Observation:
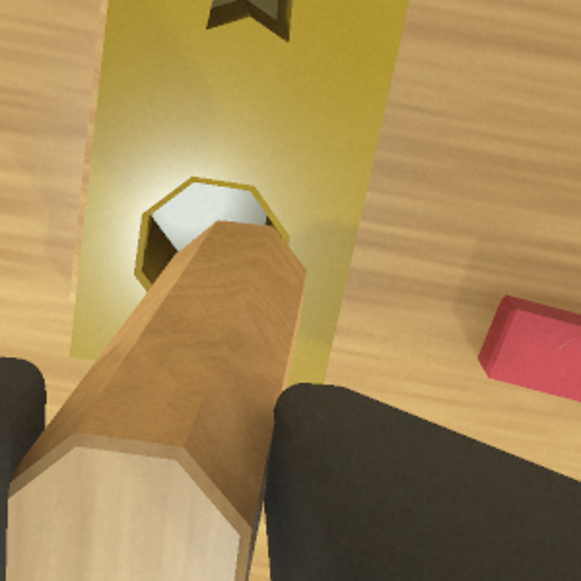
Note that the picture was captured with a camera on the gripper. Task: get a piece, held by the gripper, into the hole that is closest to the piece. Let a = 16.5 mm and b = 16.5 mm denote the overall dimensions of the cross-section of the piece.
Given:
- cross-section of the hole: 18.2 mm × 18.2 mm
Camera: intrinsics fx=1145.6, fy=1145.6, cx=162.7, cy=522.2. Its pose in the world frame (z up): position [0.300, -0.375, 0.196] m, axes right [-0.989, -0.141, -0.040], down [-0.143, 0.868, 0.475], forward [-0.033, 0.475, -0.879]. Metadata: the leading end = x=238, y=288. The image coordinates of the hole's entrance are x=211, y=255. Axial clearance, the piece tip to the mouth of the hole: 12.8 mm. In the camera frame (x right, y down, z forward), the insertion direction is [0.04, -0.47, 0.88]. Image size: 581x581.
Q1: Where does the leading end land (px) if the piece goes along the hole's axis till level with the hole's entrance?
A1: x=236, y=260

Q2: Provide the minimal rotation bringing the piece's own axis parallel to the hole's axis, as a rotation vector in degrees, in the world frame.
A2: [-3, -7, 0]

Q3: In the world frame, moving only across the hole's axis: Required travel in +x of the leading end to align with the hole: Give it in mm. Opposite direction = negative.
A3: 3.5

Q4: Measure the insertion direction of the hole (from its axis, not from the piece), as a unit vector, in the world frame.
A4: [0.00, 0.00, -1.00]

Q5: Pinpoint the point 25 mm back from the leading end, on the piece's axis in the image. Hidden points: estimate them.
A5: x=214, y=341

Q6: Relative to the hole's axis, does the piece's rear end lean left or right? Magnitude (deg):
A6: 7° left

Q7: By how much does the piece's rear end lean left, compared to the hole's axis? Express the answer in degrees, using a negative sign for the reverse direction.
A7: 7

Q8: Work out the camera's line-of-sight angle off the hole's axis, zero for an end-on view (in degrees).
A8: 15

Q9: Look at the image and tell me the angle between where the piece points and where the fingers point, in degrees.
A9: 8

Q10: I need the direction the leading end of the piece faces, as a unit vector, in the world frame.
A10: [-0.13, 0.05, -0.99]

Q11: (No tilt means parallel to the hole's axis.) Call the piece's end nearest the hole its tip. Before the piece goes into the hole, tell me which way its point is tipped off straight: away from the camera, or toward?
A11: Away

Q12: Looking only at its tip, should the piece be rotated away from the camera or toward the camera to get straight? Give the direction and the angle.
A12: Toward the camera, 4°

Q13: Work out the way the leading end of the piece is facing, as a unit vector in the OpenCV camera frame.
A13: [0.16, -0.41, 0.90]

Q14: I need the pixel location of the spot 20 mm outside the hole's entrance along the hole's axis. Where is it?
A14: x=210, y=300

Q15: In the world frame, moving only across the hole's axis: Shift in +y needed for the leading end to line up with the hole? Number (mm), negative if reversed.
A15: -0.1
